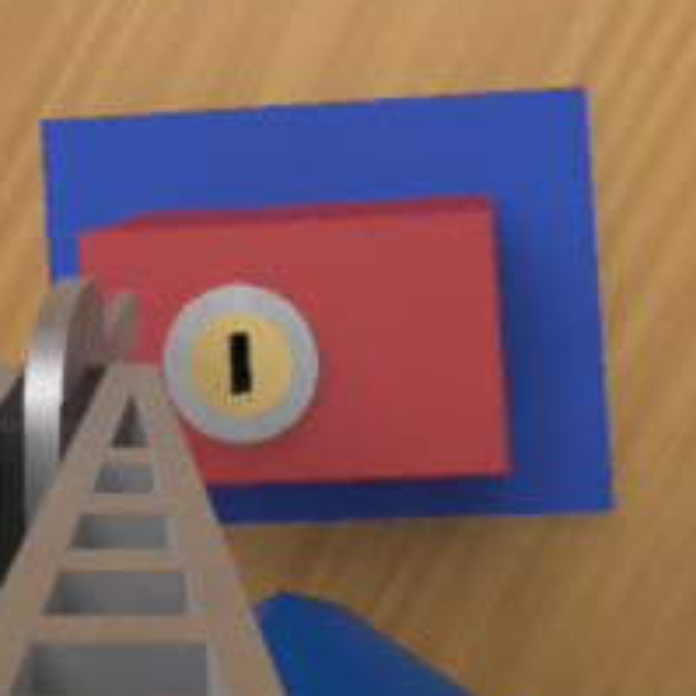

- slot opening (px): [240, 363]
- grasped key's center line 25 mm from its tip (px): [95, 377]
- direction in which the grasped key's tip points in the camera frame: [0.01, -0.09, 1.00]
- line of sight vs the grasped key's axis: 16°
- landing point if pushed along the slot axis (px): [154, 298]
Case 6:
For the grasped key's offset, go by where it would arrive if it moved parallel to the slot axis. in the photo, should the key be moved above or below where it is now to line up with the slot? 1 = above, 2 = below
2
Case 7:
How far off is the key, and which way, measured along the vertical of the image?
7.9 mm toward the top
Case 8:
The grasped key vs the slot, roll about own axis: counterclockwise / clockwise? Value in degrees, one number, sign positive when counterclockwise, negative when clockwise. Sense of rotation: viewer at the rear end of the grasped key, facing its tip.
-4
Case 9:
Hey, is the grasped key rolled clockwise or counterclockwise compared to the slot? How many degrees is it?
4° clockwise
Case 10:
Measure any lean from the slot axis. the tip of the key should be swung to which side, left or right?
right
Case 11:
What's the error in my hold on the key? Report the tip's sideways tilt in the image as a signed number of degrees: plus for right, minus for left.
-5°
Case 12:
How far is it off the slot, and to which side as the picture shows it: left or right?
10.8 mm to the left
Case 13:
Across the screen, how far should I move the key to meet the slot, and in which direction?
10.8 mm to the right
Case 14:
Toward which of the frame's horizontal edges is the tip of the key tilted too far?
Toward the top edge
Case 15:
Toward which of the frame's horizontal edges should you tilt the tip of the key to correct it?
Toward the bottom edge
